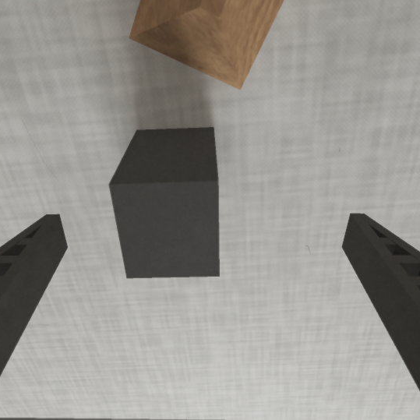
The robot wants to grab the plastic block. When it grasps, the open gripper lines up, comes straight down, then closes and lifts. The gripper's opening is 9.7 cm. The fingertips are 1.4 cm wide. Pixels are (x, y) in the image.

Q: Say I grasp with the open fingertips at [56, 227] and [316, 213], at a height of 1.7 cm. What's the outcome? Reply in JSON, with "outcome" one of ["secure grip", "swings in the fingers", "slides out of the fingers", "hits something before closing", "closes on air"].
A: {"outcome": "secure grip"}
